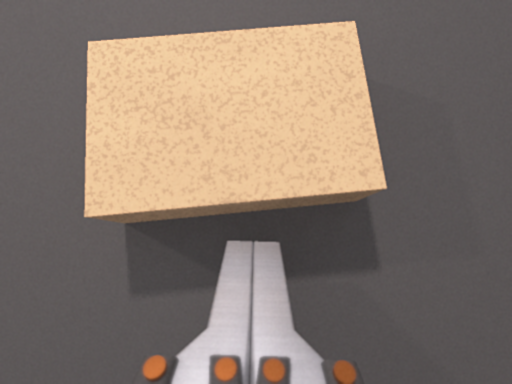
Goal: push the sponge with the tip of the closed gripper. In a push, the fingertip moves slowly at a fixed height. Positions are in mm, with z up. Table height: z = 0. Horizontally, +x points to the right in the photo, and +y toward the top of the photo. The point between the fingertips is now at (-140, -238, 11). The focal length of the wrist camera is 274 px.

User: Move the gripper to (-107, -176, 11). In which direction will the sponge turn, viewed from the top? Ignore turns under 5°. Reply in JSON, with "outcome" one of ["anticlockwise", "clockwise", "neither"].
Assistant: {"outcome": "anticlockwise"}

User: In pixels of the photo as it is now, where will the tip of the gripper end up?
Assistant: (330, 111)

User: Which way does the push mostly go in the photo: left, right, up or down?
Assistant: up

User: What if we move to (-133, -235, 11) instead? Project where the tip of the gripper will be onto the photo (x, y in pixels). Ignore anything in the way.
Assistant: (271, 257)

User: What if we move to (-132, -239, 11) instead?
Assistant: (272, 267)
